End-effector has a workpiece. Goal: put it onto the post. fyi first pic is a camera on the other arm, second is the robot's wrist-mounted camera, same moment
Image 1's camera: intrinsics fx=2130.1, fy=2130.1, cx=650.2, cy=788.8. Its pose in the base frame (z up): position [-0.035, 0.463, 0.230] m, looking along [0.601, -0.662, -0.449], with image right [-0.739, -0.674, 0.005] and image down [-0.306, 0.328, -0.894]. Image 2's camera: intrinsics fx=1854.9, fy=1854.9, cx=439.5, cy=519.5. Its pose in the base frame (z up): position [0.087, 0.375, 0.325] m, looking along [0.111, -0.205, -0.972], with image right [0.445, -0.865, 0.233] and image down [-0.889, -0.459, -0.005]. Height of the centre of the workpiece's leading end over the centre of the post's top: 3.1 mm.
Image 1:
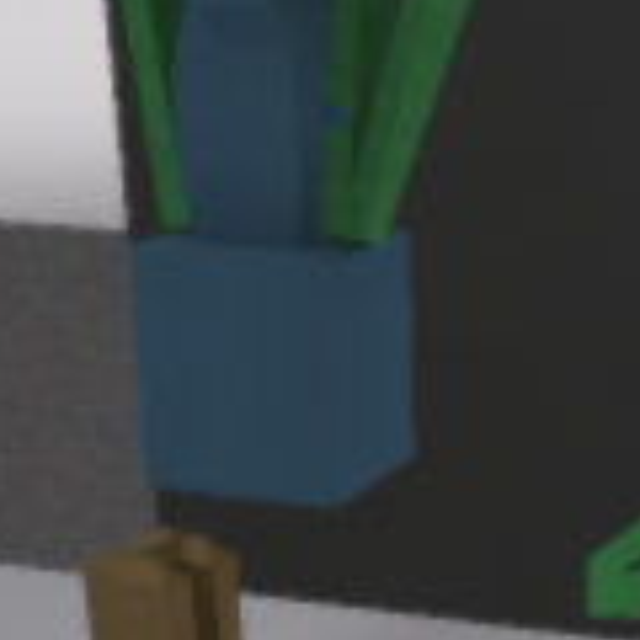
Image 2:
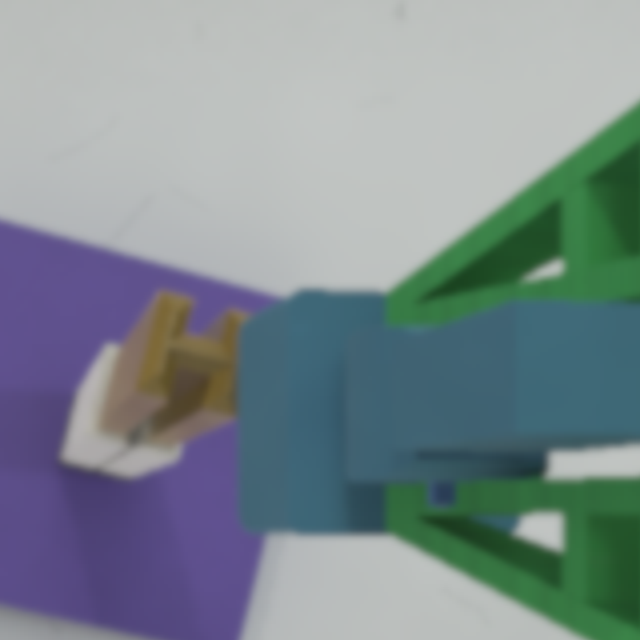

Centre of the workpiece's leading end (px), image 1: (282, 471)
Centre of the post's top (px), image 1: (157, 543)
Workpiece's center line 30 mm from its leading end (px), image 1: (265, 109)
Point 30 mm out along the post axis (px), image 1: (119, 173)
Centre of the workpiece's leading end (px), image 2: (343, 426)
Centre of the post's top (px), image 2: (201, 352)
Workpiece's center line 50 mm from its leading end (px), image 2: (548, 385)
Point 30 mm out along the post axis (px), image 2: (248, 311)
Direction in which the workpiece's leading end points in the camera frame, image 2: [-0.29, 0.00, 0.96]
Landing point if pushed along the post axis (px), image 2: (337, 428)
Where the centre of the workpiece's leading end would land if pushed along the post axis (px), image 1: (284, 505)
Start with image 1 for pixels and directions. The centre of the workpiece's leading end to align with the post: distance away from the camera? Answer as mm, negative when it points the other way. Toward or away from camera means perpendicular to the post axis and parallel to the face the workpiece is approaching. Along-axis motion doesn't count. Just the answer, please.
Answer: -8
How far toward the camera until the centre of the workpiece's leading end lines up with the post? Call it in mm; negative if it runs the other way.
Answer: 8
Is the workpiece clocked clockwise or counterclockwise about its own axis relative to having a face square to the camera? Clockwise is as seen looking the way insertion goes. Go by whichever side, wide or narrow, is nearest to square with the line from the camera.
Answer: Clockwise
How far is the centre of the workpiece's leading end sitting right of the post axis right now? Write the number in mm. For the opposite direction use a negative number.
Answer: 11
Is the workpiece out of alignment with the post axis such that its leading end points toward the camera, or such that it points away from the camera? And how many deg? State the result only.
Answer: Toward, 3 degrees
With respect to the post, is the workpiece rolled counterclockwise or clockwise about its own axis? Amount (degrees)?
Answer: Counterclockwise, 14 degrees
